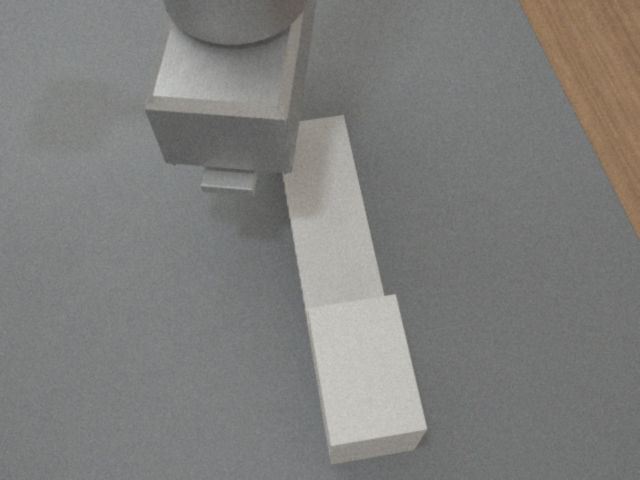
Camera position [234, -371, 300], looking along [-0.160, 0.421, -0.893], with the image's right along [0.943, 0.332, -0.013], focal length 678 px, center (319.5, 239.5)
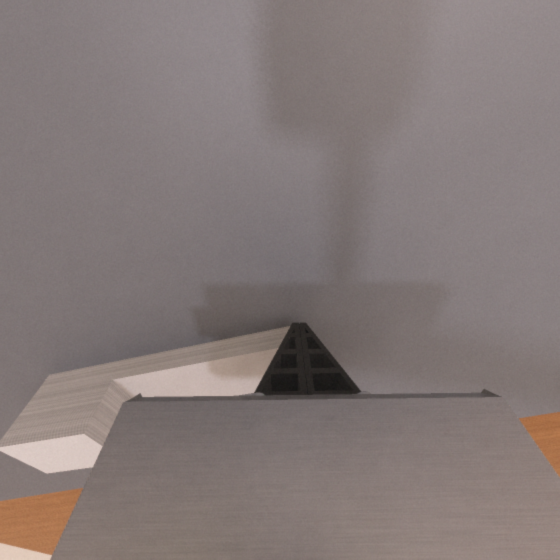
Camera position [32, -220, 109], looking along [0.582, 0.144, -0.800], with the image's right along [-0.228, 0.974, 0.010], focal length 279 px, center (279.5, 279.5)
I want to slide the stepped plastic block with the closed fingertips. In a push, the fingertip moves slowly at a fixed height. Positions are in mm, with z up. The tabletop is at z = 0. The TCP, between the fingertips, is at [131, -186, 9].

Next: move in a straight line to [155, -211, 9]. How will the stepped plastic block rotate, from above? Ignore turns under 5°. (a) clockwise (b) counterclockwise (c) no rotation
c

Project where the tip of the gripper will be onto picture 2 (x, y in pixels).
[241, 348]

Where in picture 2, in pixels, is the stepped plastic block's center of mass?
[138, 397]

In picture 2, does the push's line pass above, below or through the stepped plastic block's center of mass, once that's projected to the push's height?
Through it

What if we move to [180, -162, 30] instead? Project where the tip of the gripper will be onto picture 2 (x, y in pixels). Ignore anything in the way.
[318, 417]

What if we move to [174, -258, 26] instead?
[142, 384]
